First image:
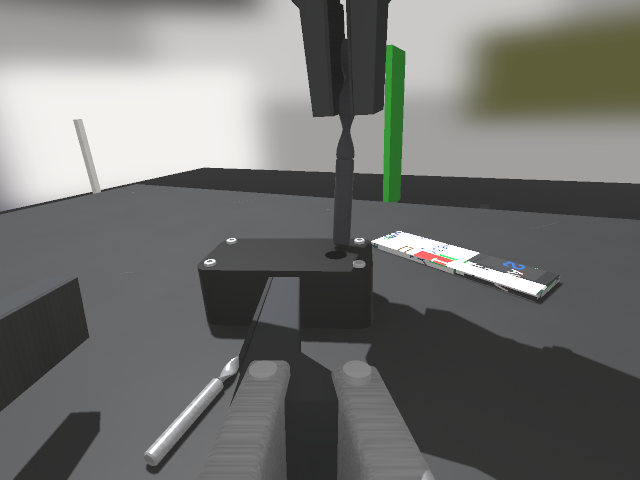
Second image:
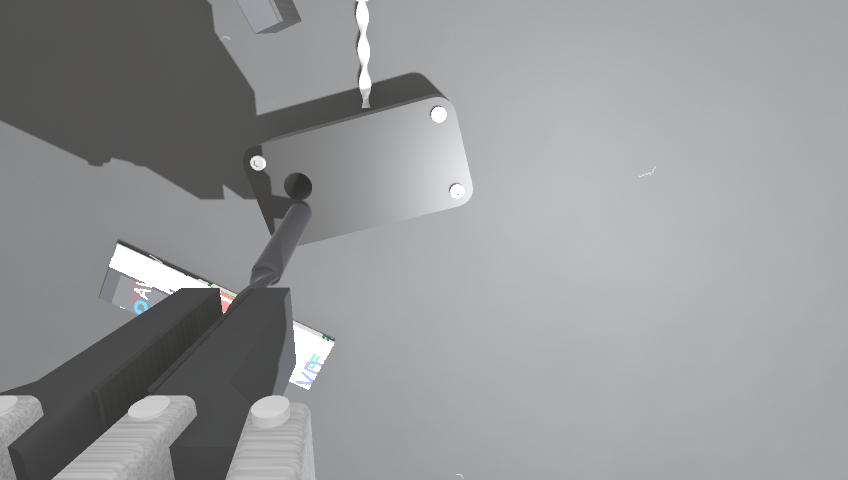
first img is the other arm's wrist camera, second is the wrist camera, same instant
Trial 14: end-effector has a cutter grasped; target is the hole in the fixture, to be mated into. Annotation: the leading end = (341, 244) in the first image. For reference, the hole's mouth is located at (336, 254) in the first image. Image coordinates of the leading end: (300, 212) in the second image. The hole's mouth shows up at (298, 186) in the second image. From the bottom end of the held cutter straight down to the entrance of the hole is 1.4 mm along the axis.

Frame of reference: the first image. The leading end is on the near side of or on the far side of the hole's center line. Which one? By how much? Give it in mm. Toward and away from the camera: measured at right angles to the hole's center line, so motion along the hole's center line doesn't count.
Far side, 8.5 mm
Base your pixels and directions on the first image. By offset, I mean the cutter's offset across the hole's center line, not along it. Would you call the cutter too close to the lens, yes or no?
No
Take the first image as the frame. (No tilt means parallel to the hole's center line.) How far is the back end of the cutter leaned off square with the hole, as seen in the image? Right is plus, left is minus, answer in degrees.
4°
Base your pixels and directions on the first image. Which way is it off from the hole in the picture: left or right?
Right
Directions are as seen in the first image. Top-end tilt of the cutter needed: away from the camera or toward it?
The top end needs tilting 9° toward the camera.
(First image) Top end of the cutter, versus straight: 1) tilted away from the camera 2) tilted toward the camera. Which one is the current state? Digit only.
1
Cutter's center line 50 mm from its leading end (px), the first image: (346, 128)
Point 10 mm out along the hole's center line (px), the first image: (335, 232)
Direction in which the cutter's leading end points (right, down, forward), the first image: [-0.03, 0.98, 0.19]
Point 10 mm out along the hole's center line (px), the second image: (289, 193)
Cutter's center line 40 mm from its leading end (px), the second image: (262, 280)
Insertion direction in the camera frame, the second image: [0.01, -0.34, 0.94]
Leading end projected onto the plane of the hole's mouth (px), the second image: (301, 211)
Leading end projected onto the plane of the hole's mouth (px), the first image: (341, 247)
